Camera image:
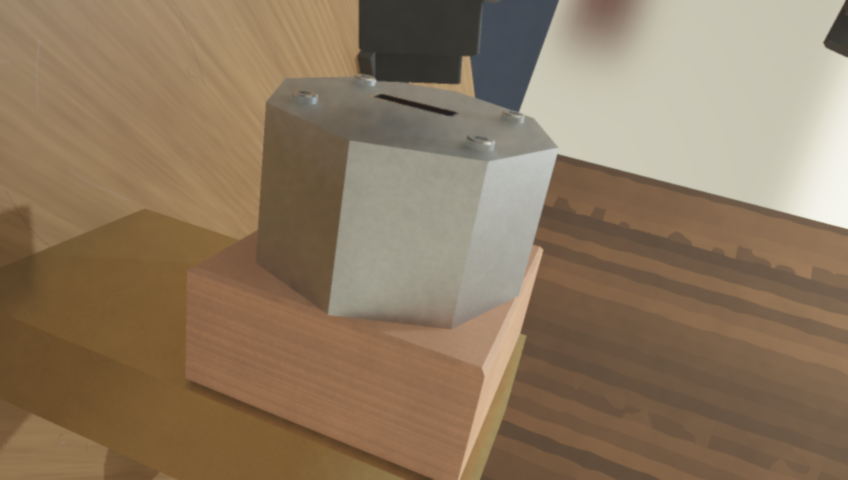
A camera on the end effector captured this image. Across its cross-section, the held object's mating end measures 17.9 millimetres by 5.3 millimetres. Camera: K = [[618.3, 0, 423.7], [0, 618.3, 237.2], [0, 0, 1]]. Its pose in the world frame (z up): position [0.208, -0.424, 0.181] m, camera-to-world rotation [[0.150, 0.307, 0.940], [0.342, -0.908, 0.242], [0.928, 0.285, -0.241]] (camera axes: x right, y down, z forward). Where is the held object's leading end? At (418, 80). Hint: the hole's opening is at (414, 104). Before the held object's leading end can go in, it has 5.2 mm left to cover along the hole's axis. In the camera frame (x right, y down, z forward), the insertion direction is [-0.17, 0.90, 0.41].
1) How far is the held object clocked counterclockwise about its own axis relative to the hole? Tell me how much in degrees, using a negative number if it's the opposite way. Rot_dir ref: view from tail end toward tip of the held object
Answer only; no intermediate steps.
20

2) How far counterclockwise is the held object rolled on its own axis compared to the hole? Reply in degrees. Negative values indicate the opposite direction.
20

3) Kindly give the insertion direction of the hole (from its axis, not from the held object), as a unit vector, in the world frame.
[0.64, -0.77, 0.00]

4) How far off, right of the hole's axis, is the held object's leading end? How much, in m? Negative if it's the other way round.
-0.0001

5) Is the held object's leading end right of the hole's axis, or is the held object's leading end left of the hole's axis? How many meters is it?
left, 0.0001 m

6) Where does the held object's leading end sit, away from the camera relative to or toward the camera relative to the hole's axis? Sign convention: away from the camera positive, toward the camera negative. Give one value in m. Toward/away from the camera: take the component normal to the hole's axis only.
0.0000

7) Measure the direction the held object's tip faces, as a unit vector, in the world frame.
[0.70, -0.70, 0.10]

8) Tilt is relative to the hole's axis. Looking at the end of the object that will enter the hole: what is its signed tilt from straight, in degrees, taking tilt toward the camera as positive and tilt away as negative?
-3°

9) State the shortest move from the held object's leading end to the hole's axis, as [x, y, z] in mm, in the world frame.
[0.0, 0.0, 0.1]

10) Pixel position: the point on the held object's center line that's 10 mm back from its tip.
(419, 31)

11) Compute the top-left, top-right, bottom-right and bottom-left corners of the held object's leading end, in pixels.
(376, 75), (459, 79), (460, 85), (374, 81)

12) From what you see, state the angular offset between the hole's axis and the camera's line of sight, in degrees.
78 degrees

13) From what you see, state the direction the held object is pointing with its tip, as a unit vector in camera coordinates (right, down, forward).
[-0.04, 0.88, 0.47]

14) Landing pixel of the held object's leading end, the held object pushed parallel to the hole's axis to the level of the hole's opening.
(414, 104)
